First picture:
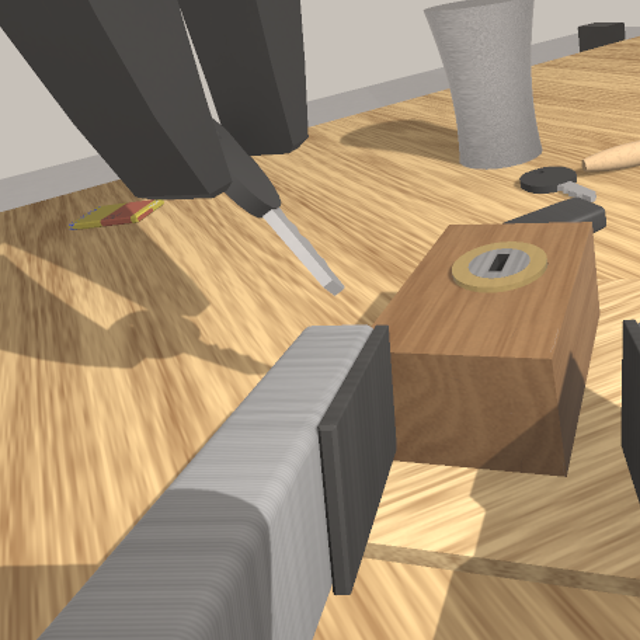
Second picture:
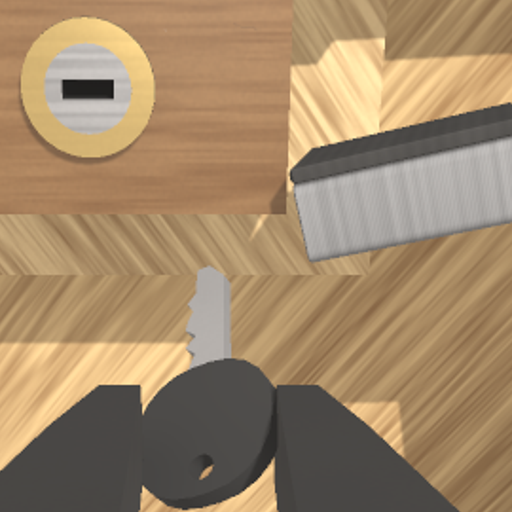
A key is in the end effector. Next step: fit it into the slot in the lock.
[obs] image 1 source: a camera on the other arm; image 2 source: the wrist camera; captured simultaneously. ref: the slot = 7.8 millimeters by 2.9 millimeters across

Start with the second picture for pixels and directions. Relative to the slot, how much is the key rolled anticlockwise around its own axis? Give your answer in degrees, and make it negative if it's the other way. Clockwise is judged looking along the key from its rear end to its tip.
30
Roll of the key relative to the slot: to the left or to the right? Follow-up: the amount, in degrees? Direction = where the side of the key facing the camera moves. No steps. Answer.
30° left
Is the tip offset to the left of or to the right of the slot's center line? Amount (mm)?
18 mm right
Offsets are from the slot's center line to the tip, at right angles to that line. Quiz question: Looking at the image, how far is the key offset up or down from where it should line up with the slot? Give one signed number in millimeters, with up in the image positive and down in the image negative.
-27 mm
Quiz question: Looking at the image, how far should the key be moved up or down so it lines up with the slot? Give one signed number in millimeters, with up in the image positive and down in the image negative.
+27 mm
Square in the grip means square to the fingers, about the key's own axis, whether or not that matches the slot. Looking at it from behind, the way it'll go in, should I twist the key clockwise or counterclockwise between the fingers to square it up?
clockwise
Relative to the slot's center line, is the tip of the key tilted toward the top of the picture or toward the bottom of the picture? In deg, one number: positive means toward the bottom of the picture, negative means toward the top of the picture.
-30
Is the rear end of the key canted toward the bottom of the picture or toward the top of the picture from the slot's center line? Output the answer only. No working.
Down
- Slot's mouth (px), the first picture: (499, 262)
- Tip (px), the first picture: (339, 291)
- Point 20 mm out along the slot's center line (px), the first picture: (485, 172)
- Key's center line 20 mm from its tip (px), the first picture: (270, 210)
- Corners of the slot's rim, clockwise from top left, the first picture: (497, 254), (510, 254), (501, 271), (487, 271)
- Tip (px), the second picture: (207, 272)
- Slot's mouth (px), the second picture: (87, 89)
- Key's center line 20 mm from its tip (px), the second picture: (206, 372)
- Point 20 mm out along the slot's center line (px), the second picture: (72, 111)
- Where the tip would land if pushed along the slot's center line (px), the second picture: (207, 265)
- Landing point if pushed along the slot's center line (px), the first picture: (344, 306)
